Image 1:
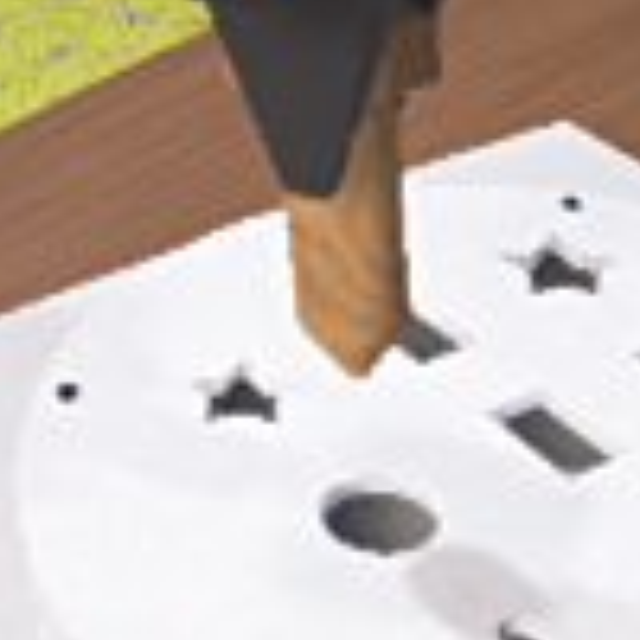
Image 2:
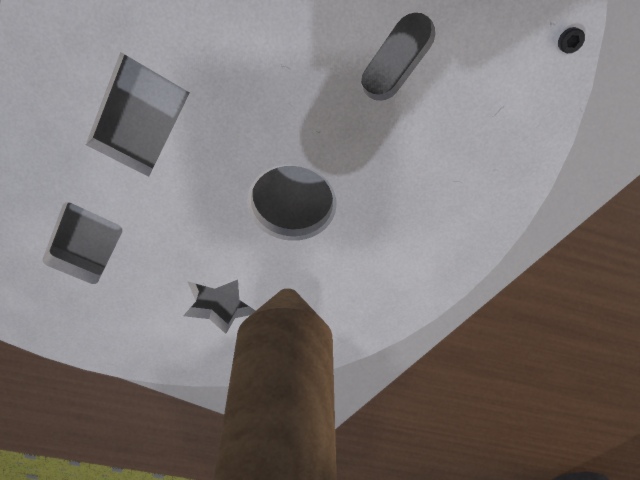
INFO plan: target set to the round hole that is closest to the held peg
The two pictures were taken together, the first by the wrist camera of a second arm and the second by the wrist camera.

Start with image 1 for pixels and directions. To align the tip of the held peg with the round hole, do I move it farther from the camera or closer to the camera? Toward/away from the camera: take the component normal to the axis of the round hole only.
Closer
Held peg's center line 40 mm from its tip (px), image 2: (277, 460)
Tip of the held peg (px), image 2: (288, 294)
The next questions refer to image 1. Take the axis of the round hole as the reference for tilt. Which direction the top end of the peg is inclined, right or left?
It is inclined to the left.
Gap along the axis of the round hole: 32.9 mm
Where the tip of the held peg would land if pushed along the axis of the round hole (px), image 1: (353, 505)
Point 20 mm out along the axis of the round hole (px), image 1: (386, 433)
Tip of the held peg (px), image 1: (358, 374)
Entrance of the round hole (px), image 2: (291, 204)
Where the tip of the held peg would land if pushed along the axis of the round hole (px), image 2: (294, 221)
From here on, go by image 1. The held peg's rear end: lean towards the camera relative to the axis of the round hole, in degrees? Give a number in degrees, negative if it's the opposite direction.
-2
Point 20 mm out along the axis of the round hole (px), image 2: (288, 244)
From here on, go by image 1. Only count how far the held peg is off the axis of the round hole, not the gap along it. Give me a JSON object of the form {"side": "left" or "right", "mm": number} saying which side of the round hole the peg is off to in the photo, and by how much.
{"side": "left", "mm": 5.9}
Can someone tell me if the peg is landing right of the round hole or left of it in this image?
It's landing left of it.
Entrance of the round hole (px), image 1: (381, 511)
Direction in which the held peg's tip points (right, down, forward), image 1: [0.13, 0.71, 0.69]
